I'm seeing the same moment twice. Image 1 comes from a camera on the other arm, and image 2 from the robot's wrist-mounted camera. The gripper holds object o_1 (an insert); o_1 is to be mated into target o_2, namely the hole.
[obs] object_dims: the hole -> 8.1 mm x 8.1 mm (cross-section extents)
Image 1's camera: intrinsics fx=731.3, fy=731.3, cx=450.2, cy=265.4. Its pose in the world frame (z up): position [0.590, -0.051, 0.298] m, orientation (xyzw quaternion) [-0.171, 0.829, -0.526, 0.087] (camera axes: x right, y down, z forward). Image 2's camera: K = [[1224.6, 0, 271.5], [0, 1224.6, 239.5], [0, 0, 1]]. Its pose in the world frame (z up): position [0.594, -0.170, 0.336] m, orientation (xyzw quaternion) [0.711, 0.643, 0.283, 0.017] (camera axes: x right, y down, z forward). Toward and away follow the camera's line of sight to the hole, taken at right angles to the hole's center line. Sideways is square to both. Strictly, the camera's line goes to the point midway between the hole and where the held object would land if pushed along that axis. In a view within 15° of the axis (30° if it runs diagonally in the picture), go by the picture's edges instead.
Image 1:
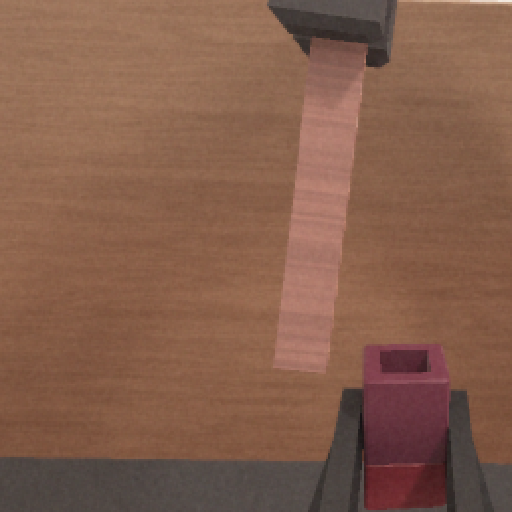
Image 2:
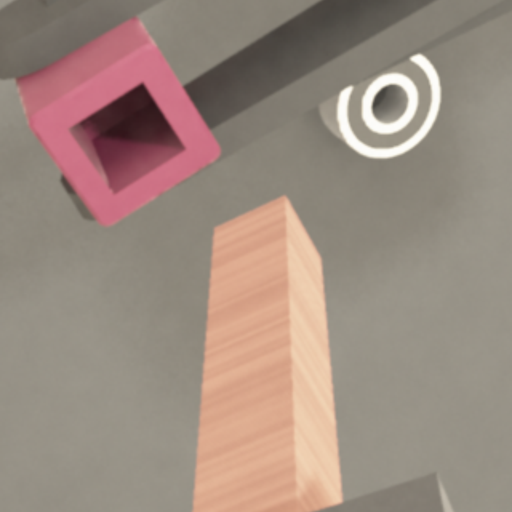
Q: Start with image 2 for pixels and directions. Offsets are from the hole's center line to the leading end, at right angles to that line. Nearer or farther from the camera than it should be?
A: farther

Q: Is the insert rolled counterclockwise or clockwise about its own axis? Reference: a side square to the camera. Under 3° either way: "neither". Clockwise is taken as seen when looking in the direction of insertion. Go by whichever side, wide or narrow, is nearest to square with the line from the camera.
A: counterclockwise

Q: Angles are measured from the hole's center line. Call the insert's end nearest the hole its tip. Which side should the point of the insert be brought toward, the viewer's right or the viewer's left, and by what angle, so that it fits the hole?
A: The viewer's left, 14°
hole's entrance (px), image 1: (404, 360)
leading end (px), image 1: (301, 364)
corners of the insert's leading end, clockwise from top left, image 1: (279, 356), (328, 361), (325, 372), (273, 367)
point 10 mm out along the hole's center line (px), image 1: (405, 304)
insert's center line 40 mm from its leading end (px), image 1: (333, 101)
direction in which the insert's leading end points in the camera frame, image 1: [-0.13, 0.99, 0.07]
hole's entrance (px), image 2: (128, 139)
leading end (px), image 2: (267, 243)
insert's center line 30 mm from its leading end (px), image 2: (269, 427)
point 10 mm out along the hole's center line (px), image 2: (149, 183)
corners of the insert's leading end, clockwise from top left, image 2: (214, 228), (285, 195), (320, 258), (251, 289)
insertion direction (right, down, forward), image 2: [-0.28, -0.44, 0.85]
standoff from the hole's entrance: 3 mm
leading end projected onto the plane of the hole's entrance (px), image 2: (260, 231)
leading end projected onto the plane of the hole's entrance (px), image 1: (302, 379)
